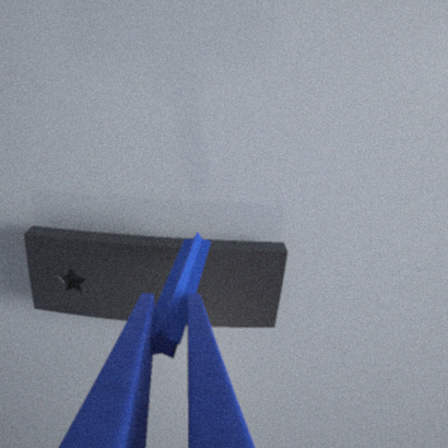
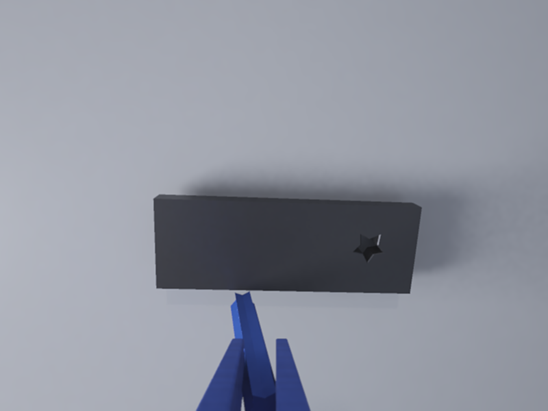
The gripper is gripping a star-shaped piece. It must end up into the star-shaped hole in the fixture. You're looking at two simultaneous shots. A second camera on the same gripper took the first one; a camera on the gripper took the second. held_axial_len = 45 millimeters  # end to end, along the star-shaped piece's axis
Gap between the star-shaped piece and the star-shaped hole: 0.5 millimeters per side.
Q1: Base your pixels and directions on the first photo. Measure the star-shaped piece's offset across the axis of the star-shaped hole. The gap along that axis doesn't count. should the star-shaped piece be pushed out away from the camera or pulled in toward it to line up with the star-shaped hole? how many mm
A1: pushed out away from the camera, 28.7 mm
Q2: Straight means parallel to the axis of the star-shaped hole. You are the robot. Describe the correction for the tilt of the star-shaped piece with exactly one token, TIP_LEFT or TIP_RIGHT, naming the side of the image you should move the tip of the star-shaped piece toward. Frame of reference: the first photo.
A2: TIP_LEFT
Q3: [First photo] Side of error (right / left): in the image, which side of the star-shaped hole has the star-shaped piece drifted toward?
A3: Right
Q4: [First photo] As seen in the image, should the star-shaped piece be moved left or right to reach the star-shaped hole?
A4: Left
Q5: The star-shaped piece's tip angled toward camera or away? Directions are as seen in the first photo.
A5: toward
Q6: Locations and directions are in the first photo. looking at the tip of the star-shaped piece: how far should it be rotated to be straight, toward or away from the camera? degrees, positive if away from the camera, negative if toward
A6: +3°
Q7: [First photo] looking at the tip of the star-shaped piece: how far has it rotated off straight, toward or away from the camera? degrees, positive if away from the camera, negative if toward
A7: -3°
